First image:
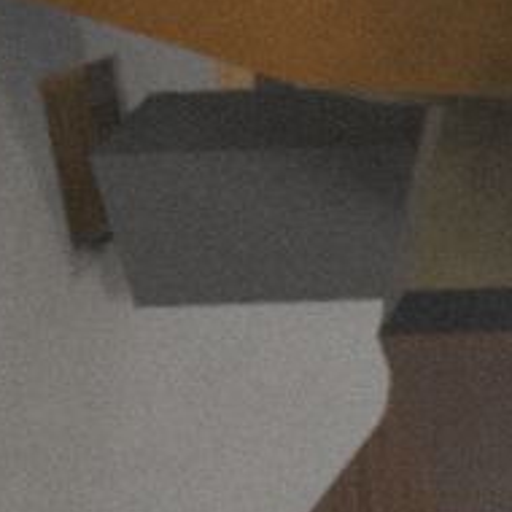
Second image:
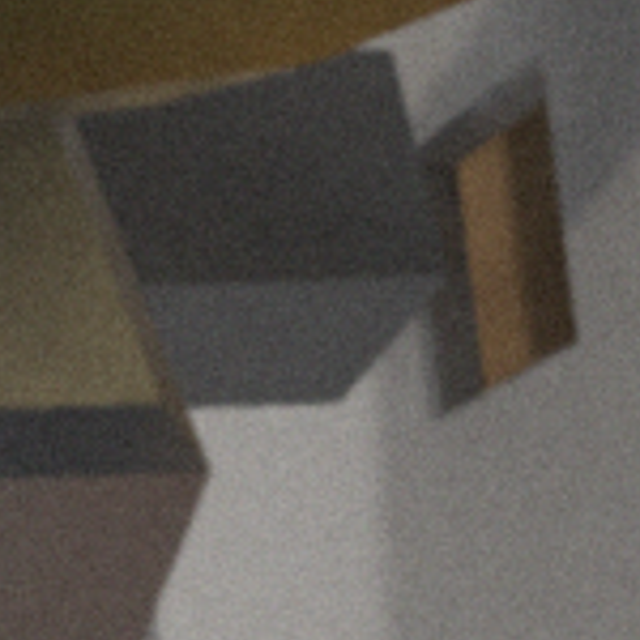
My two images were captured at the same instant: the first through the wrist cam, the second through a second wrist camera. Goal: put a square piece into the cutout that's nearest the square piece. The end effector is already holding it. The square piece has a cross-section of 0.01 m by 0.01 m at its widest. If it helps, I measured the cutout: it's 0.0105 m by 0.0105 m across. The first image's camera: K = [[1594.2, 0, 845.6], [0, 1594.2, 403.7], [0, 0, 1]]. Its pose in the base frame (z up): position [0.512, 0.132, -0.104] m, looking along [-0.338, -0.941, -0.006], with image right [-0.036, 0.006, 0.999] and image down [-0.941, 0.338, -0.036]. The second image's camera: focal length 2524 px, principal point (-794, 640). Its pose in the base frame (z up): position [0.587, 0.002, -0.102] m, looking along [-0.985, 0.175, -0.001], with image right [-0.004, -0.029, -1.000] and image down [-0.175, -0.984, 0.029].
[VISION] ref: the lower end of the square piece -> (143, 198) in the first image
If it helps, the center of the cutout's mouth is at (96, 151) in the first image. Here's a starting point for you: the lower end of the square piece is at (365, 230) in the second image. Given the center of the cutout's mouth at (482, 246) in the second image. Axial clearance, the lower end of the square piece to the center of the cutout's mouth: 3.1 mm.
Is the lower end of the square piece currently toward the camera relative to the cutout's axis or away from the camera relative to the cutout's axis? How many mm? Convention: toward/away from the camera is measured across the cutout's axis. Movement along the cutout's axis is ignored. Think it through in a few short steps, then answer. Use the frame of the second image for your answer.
The second image: tip at (365, 230), cutout at (482, 246)
The first image: tip at (143, 198), cutout at (96, 151)
Let g be the gap along the axis, d the offset away from the second image's camera, and s the offset downward in the second image
s ≈ -0.7 mm
In the second image it looks 4.2 mm out along the axis: 0.89 g + 0.45 d = 4.2
In the first image it looks 3.0 mm across the axis (down is positive): 0.99 d + 0.15 s = 3.0
Solving: g = 3.1 mm, d = 3.1 mm
Answer: away, 3.1 mm
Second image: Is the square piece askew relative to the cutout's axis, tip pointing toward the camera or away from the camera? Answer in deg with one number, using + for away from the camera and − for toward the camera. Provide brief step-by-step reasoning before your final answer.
If it were straight, the square piece would be seen about 65° from end-on
It's seen about 65° from end-on
Its tail end leans 65 - 65 = 0°
Answer: 0
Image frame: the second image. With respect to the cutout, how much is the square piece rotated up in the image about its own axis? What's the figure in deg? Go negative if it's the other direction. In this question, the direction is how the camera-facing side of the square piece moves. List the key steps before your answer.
Across its tip, its midline runs from (339, 123) to (391, 343)
Matched to the cutout, that would run from (350, 110) to (379, 353)
So it's rolled about 12° up in the image
Answer: 12
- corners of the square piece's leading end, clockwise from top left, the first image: (150, 92), (189, 235), (135, 308), (89, 155)
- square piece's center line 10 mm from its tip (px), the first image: (303, 193)
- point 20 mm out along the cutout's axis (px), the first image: (415, 139)
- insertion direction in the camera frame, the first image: [-1.00, 0.04, 0.01]
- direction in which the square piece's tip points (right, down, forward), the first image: [-1.00, 0.03, 0.00]
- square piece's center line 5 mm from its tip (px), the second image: (238, 235)
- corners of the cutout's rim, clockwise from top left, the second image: (404, 165), (536, 62), (572, 338), (433, 415)
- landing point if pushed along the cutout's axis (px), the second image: (443, 228)
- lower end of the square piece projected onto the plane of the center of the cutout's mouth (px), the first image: (93, 200)
